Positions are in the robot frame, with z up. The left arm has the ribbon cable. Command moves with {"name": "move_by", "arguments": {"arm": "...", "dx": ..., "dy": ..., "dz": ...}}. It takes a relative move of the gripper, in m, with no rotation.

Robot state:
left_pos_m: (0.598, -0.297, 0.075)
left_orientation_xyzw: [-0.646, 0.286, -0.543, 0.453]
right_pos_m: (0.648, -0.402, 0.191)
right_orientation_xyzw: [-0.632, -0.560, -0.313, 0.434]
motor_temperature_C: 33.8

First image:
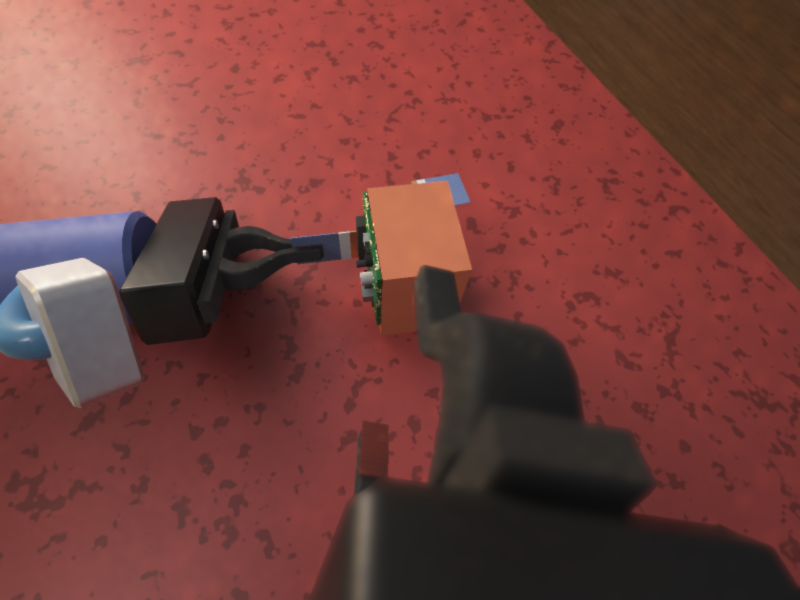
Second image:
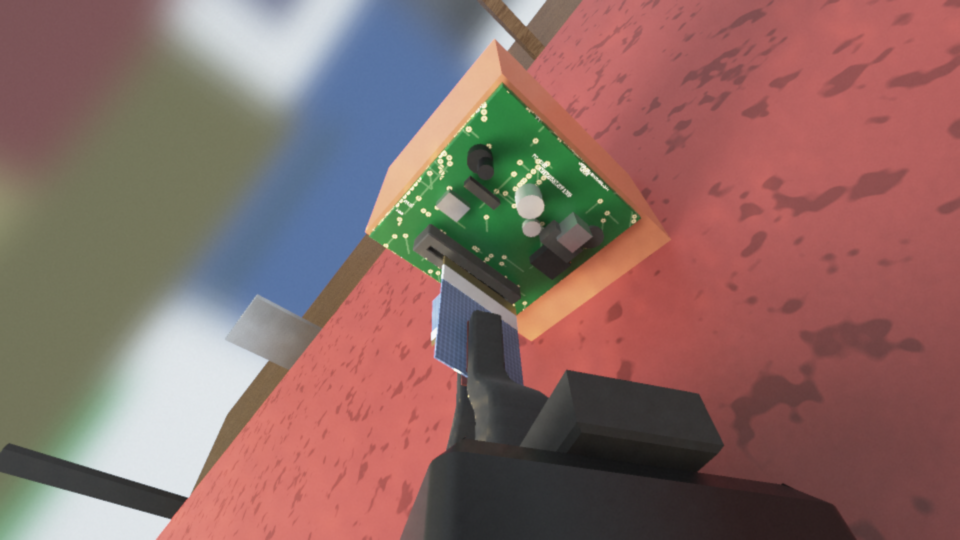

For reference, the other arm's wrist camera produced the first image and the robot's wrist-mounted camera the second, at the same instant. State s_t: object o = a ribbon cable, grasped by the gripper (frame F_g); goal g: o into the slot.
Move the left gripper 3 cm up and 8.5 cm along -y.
{"name": "move_by", "arguments": {"arm": "left", "dx": 0.000, "dy": -0.085, "dz": 0.030}}
